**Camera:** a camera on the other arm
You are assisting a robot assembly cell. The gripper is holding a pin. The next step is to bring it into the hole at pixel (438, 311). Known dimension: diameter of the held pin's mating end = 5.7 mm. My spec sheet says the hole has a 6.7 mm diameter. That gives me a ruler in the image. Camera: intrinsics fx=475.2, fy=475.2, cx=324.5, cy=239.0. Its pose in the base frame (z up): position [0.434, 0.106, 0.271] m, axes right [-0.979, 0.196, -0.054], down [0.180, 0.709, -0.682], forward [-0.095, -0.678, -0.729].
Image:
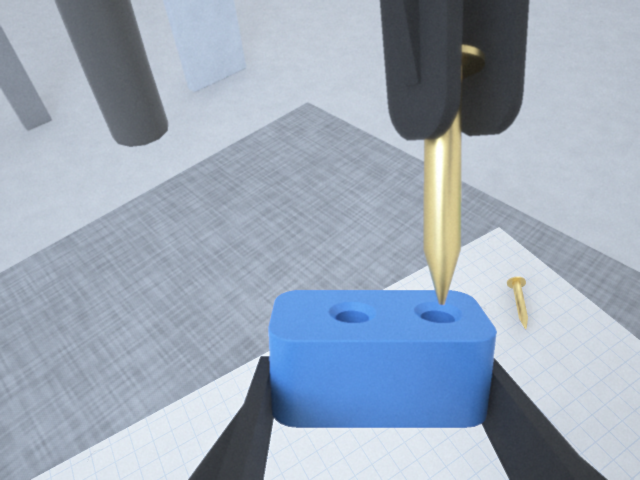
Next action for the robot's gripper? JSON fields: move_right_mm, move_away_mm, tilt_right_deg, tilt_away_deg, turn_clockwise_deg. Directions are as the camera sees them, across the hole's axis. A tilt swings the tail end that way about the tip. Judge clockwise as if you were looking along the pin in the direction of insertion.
{"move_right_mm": -0.5, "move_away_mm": 19.1, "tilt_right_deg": 4, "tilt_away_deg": -19, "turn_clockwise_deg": 0}
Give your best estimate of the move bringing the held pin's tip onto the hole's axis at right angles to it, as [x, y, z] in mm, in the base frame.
[-7.0, -15.2, -9.3]
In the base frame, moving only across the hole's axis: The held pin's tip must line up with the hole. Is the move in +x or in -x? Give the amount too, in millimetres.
7.0 mm -x
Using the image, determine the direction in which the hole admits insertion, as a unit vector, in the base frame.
[0.14, 0.47, -0.87]
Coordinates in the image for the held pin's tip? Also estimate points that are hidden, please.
x=441, y=304
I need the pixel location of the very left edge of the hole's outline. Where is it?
x=420, y=310
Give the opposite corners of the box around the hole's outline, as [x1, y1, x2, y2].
[420, 304, 455, 319]
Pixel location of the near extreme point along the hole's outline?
x=437, y=319
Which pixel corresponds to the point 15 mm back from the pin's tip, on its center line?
x=442, y=207
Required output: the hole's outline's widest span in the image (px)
35
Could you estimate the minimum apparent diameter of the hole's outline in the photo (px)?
15
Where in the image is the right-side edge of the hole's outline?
x=455, y=313
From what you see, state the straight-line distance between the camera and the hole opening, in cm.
9.8 cm
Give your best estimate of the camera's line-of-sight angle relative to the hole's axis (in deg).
64
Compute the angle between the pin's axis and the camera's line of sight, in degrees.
84
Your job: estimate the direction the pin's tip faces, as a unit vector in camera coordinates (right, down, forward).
[-0.01, 1.00, -0.03]
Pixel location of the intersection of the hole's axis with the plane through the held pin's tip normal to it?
x=442, y=262
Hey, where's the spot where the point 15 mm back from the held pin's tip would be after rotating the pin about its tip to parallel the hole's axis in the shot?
x=449, y=209
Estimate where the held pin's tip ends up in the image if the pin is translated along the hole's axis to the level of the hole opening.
x=436, y=364
